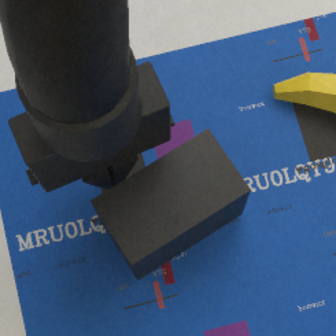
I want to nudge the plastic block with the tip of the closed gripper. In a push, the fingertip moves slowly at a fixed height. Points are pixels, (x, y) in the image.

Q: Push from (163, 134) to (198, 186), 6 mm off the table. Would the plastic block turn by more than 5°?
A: Yes.
